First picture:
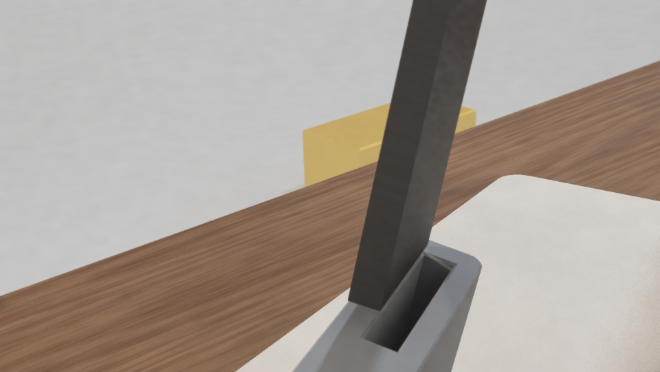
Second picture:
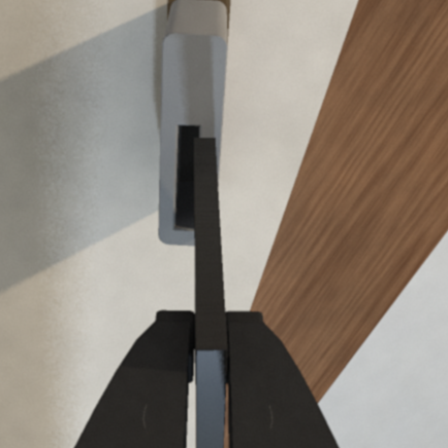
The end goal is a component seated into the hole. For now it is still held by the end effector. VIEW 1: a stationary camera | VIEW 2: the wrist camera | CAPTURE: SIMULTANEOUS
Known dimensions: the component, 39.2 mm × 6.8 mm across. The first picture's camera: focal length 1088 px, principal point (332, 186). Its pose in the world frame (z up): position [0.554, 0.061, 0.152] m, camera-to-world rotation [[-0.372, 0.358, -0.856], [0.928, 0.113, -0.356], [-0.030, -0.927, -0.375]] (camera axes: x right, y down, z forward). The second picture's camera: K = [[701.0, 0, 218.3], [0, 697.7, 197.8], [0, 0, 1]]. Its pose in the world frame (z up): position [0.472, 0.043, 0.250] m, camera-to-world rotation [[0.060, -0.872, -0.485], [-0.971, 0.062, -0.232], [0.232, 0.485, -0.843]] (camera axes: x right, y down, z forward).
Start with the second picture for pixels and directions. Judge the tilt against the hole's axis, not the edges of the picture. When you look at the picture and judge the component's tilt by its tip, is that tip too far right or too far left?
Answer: The tip is too far left.
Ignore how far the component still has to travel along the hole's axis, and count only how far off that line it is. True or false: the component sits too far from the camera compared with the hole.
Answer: True
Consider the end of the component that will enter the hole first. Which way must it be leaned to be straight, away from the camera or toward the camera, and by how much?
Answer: Away from the camera, 5.9°
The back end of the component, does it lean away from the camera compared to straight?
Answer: Yes
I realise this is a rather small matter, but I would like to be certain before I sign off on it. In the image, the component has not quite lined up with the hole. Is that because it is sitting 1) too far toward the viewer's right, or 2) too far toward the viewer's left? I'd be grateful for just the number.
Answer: 1
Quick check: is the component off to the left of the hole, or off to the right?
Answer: It's off to the right.
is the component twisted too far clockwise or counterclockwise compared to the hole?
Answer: counterclockwise
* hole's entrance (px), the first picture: (412, 298)
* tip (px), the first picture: (390, 271)
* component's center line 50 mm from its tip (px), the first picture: (443, 40)
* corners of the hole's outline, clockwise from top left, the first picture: (424, 253), (454, 264), (397, 350), (363, 336)
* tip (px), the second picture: (204, 188)
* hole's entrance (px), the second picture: (186, 179)
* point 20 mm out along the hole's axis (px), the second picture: (184, 209)
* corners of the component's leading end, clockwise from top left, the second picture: (194, 137), (215, 137), (213, 234), (194, 234)
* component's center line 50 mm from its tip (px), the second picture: (207, 289)
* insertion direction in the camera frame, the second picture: [0.00, -0.49, 0.87]
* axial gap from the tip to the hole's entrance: 4 mm
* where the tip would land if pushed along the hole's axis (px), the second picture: (204, 183)
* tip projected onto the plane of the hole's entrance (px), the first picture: (386, 286)
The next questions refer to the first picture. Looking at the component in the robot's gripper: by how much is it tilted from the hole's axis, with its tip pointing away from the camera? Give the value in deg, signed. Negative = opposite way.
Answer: -6.3
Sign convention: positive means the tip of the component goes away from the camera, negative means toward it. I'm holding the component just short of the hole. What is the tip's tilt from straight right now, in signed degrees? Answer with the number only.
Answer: -6.3
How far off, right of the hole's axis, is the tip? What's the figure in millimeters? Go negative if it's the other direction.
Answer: -6
